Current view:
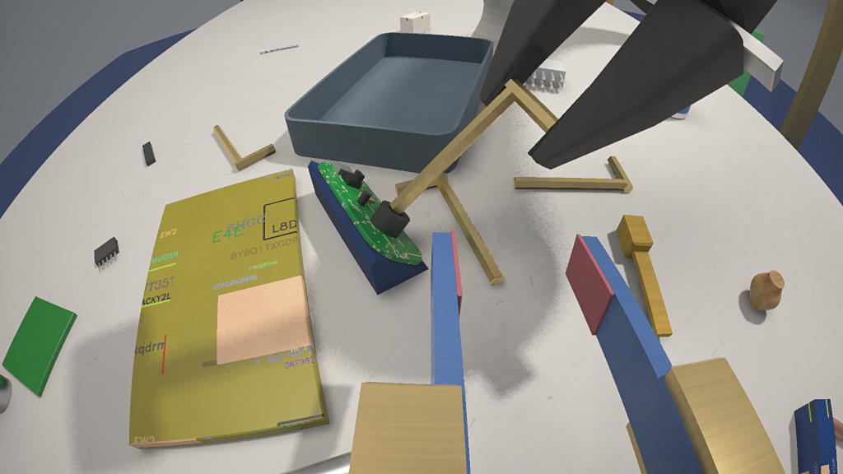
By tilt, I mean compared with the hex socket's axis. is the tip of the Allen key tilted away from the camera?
yes

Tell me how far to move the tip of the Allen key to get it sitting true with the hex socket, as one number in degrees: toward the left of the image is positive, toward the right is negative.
-8°

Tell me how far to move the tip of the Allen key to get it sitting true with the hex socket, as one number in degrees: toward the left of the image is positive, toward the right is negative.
-8°

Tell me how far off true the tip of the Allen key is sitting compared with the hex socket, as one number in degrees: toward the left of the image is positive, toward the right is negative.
8°

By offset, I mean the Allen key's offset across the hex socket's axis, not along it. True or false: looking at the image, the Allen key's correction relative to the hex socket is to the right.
True

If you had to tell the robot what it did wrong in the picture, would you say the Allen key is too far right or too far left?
I'd say it's too far left.
